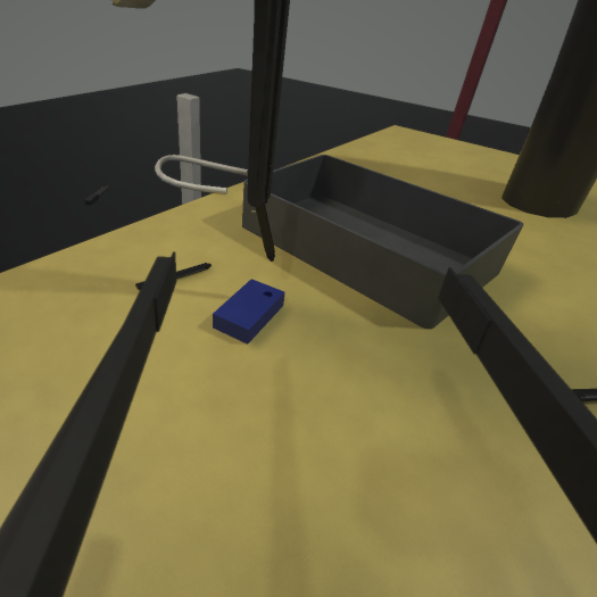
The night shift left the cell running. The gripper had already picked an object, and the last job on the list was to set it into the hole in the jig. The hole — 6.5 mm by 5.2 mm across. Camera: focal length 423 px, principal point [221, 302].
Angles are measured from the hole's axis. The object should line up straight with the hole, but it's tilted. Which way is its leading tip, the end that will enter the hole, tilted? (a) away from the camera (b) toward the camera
b
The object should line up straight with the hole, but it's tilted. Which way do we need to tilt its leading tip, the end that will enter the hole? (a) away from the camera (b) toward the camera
a
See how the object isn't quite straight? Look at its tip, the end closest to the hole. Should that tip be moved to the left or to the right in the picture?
Left
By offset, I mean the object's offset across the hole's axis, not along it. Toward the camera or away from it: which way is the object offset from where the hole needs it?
Away
